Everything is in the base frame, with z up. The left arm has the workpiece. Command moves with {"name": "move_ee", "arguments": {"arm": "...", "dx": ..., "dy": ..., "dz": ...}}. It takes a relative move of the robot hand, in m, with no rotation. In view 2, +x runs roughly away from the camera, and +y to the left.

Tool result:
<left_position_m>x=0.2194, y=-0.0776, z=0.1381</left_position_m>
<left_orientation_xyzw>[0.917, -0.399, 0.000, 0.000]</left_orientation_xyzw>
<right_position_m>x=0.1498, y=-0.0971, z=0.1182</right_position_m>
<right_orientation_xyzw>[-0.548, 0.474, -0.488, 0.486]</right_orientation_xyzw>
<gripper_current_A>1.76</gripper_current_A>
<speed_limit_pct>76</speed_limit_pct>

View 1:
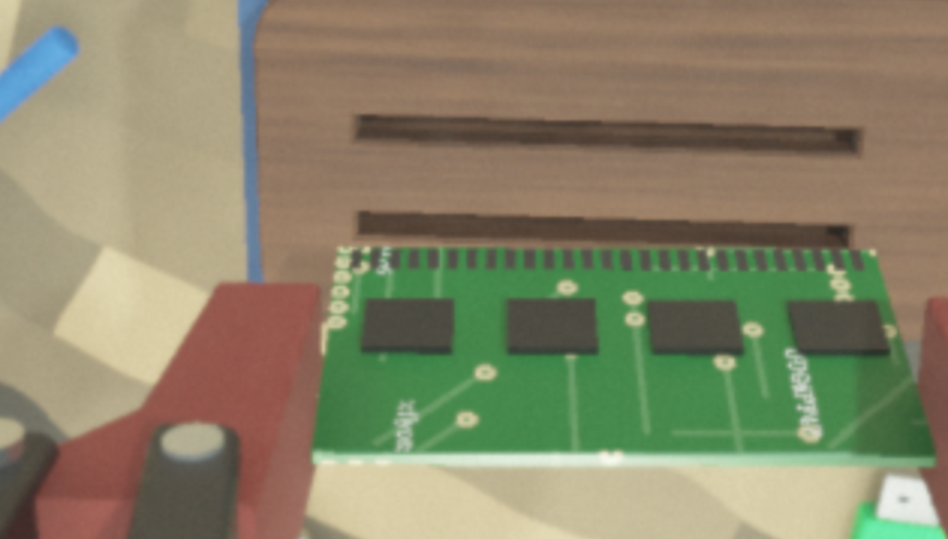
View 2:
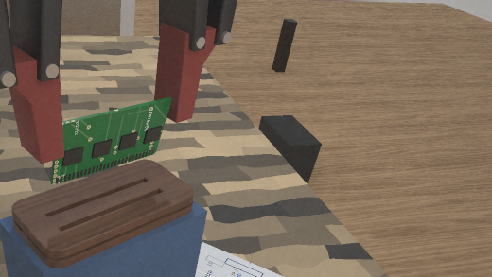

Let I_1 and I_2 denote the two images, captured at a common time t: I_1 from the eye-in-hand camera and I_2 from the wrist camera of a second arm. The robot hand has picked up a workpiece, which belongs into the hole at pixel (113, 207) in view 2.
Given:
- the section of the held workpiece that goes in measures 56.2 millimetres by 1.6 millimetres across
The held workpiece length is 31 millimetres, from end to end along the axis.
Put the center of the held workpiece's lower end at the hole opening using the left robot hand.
{"name": "move_ee", "arguments": {"arm": "left", "dx": -0.0040, "dy": -0.0041, "dz": -0.0189}}
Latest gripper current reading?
1.76 A
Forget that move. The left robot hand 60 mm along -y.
{"name": "move_ee", "arguments": {"arm": "left", "dx": 0.0000, "dy": -0.0600, "dz": 0.0000}}
